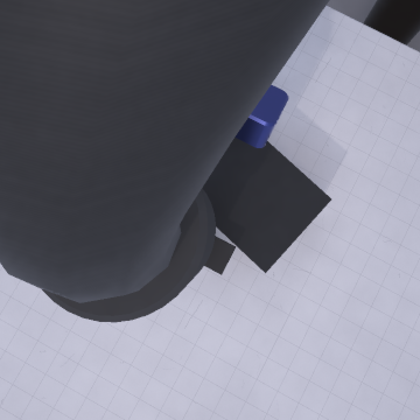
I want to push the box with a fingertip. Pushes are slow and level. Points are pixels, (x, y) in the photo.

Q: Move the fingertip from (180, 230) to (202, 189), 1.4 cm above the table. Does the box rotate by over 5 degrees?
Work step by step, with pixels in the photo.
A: In the photo, it goes mostly up.
The center of mass is at (248, 193).
The push's line passes left of the center of mass.
Pushing up, left of the center of mass, turns it clockwise.
Answer: Yes
